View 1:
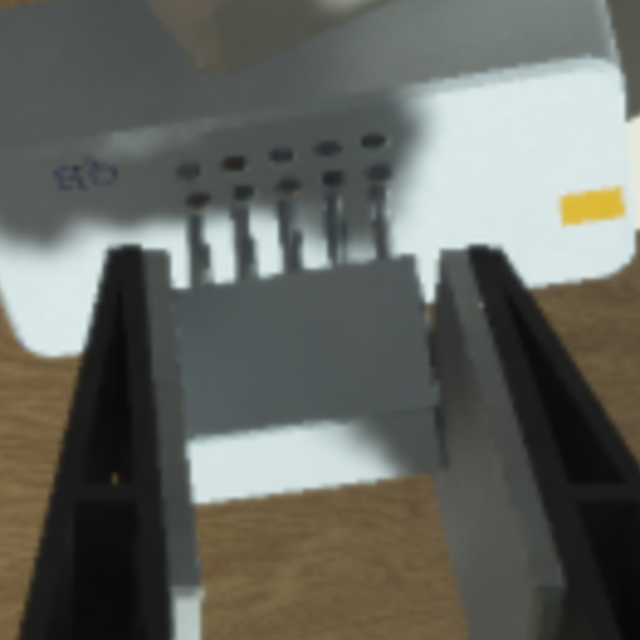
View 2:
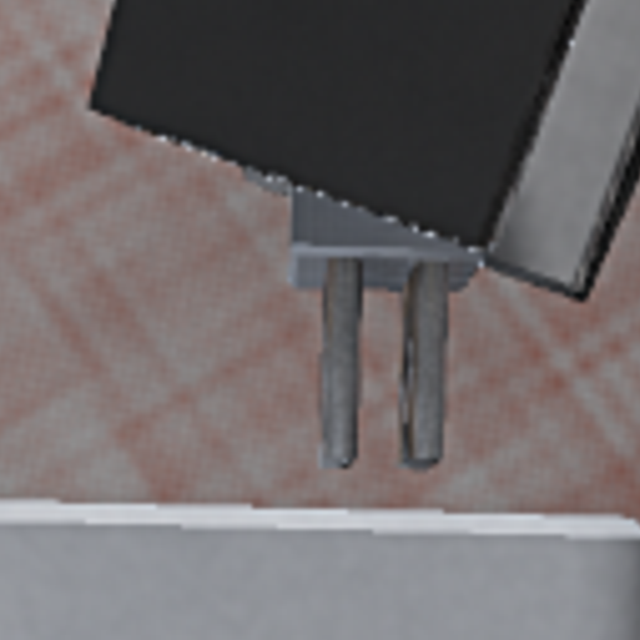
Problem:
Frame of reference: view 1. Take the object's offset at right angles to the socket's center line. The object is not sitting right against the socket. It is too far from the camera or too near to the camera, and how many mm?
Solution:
Too far from the camera, by 3 mm.
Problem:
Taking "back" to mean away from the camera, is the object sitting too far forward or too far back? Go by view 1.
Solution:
too far back
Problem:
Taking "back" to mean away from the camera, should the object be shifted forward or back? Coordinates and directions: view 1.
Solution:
forward
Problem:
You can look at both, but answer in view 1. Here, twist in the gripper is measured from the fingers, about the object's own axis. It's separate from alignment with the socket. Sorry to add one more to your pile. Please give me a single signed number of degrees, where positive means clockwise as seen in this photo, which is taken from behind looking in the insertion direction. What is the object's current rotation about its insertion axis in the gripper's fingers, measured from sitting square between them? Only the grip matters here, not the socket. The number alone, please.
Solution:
-14
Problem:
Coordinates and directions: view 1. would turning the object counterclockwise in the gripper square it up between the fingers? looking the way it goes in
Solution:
no
